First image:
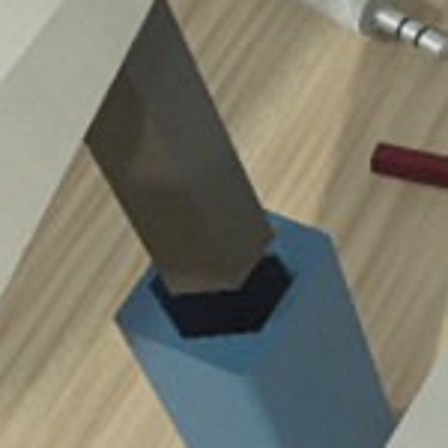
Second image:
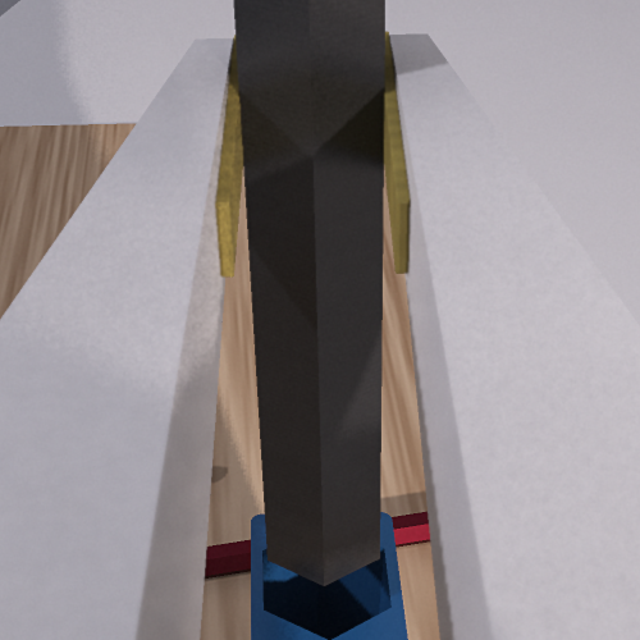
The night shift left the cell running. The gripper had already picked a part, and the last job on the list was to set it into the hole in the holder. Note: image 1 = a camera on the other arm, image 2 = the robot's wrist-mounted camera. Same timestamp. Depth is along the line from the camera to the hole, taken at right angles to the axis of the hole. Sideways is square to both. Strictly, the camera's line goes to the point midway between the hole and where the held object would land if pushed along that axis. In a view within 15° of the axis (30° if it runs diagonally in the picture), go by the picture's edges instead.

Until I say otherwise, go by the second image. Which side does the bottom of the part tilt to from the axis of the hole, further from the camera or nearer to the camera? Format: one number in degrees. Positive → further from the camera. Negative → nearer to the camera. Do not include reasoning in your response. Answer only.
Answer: 0
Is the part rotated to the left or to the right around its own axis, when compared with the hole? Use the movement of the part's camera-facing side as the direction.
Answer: Left
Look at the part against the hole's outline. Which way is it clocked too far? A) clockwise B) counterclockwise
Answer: A
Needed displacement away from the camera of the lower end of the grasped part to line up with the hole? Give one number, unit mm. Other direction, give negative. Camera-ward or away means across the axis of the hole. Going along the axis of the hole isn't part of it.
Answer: -1
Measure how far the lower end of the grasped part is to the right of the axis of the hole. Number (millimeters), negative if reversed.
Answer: 0
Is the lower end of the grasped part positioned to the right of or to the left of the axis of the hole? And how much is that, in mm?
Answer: 0 mm
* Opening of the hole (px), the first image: (224, 278)
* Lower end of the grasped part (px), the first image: (209, 242)
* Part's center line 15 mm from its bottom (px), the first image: (170, 165)
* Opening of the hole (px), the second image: (325, 578)
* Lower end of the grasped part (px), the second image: (323, 533)
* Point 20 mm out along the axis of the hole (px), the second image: (331, 453)
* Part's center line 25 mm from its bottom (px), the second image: (319, 366)
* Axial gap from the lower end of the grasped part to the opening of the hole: 7 mm
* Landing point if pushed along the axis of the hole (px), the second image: (321, 573)
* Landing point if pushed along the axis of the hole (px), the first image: (223, 273)
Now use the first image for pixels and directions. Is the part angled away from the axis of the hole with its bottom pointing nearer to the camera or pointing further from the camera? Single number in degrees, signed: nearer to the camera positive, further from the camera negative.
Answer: 2
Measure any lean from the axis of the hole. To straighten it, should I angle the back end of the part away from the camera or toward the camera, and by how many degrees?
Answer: Toward the camera, 2 degrees
